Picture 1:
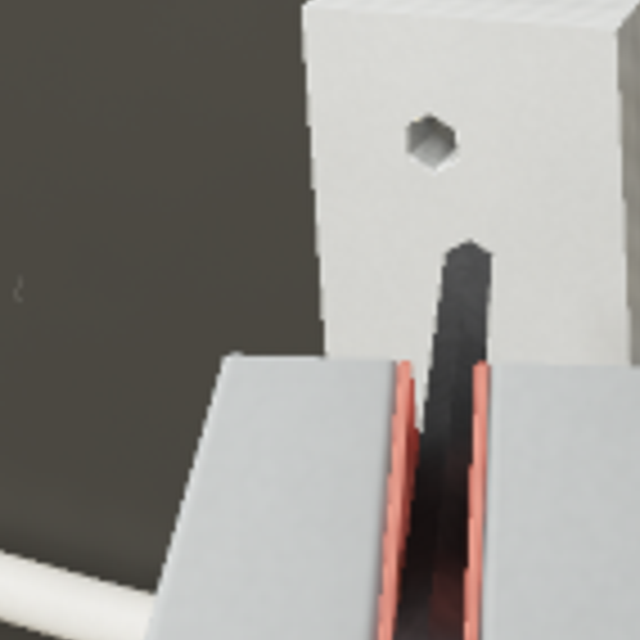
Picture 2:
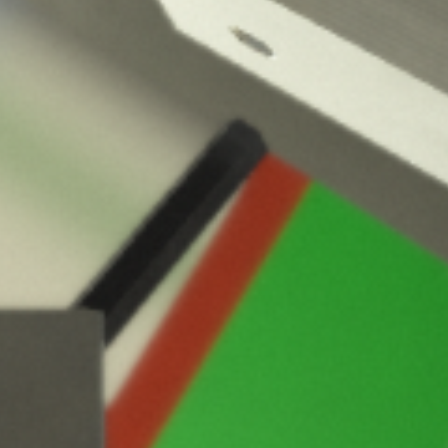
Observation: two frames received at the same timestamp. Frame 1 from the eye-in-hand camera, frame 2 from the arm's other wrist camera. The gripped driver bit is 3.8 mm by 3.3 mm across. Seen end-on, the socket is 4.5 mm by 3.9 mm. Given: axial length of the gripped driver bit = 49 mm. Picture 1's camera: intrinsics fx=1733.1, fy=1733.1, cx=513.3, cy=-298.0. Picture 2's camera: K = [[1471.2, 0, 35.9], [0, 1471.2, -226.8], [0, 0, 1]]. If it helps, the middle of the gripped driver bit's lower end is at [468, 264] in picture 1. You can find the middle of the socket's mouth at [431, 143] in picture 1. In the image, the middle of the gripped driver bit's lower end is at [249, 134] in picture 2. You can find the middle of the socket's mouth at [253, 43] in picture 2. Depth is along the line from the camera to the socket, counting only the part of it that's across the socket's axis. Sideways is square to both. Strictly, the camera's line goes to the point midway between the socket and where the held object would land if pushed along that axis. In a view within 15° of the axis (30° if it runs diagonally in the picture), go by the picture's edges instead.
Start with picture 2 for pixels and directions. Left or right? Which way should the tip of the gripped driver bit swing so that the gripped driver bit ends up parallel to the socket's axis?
left

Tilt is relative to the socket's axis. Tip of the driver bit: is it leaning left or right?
Right.

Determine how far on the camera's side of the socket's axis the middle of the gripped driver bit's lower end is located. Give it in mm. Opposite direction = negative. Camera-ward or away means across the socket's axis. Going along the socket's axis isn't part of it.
7

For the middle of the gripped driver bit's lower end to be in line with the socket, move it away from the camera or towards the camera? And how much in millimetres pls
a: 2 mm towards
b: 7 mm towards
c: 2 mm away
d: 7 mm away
d

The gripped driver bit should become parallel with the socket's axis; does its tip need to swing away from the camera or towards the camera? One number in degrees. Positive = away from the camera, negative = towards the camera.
-17.4
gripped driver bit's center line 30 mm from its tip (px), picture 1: [442, 520]
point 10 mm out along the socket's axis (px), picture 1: [375, 201]
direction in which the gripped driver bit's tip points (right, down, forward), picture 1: [0.02, -0.12, 0.99]
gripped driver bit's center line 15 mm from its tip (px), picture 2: [119, 289]
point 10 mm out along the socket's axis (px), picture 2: [184, 151]
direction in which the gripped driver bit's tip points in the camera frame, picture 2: [0.65, -0.57, 0.50]
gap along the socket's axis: 7 mm
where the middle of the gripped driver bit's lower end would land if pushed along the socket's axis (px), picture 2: [300, 51]
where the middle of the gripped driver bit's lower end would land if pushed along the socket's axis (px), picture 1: [504, 218]
